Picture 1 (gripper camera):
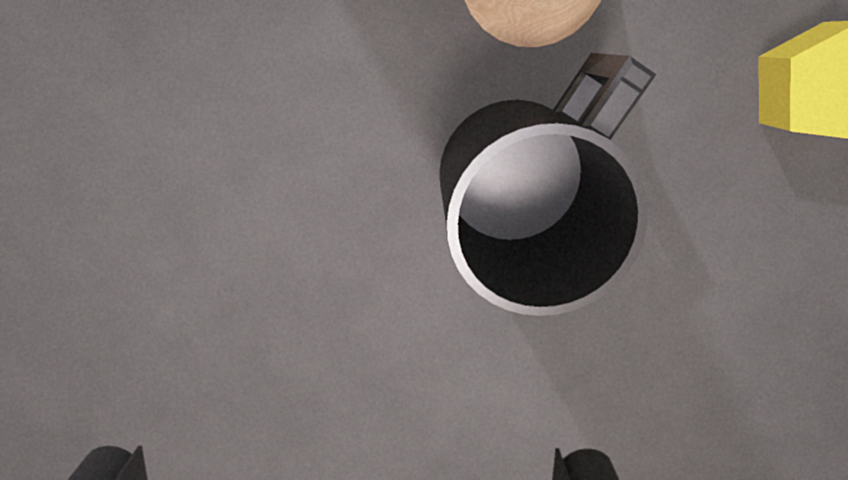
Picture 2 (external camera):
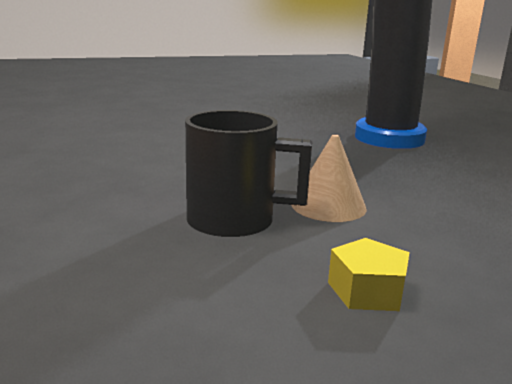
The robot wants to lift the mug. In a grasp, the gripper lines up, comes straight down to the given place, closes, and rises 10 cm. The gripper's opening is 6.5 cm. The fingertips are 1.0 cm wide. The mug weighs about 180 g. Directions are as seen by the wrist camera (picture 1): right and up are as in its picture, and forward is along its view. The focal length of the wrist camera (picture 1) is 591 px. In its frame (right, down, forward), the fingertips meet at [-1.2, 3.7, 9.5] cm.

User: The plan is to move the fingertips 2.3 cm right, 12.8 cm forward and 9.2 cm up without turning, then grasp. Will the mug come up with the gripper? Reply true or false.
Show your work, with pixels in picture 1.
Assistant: Open fingertips: [367, 94] and [540, 96]
Their height above the table: 5.5 cm
Way in: clear.
Between the pads: nothing. They close 0.1 cm to the side of it.
Answer: false
